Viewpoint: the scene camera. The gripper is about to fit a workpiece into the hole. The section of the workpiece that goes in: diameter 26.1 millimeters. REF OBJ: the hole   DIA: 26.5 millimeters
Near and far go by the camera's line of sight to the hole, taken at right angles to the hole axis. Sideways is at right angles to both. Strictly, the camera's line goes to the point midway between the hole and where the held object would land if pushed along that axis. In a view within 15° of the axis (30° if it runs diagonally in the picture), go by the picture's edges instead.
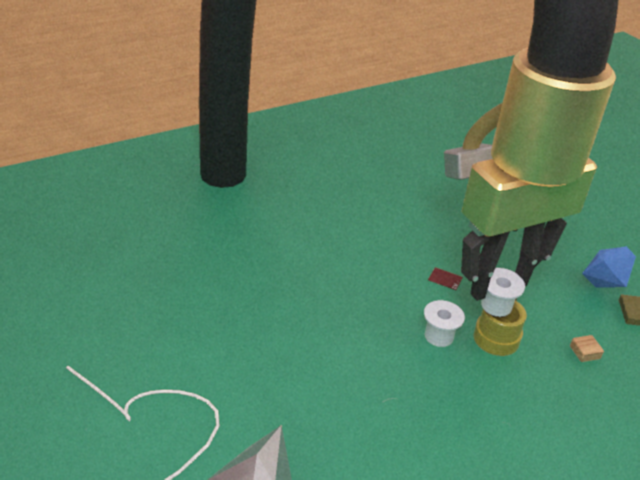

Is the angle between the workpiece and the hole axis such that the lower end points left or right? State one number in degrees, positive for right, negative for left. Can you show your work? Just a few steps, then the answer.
Lower end at (496, 305)
20 mm back along its center line: (501, 288)
If it were straight, that would be at (501, 287)
The difference has a component of 0.2 px right
At about 1.22 px/mm, that's 0.2 / 1.22 = 0.2 mm
Its back end leans asin(0.2 / 20) = 1° that way, so its lower end points left
Answer: -1
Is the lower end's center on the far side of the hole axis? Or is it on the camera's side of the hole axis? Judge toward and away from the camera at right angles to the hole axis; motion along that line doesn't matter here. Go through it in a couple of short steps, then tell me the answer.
Lower end at (496, 305), hole at (505, 310)
Gap along the axis ≈ 9.9 mm
Pushed straight in, it lands at (494, 313)
Its miss has a component of 5.8 px towards the camera
Scale that way ≈ 0.76 px/mm
Offset = 5.8 / 0.76 = 7.6 mm
Answer: camera's side
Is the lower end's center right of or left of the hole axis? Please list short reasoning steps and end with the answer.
Lower end at (496, 305), hole at (505, 310)
Gap along the axis ≈ 9.9 mm
Pushed straight in, it lands at (494, 313)
Its miss has a component of 9.7 px left
Scale that way ≈ 1.19 px/mm
Offset = 9.7 / 1.19 = 8.2 mm
Answer: left
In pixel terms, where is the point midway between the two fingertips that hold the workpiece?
(498, 289)
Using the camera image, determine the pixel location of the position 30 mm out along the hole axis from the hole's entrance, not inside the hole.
(512, 285)
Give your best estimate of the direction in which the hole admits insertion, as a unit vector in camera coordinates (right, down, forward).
[-0.07, 0.78, 0.62]
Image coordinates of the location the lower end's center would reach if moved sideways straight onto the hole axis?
(507, 302)
